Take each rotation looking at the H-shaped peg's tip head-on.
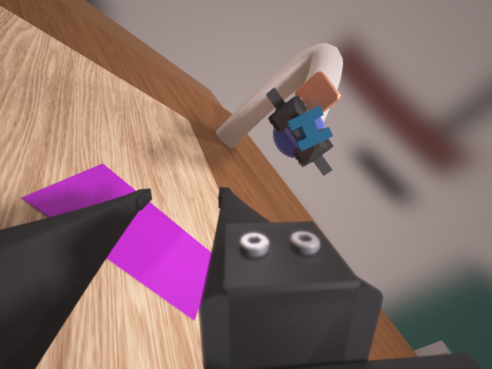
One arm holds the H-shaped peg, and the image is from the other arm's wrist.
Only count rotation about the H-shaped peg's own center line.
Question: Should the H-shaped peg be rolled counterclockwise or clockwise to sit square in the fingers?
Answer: Counterclockwise
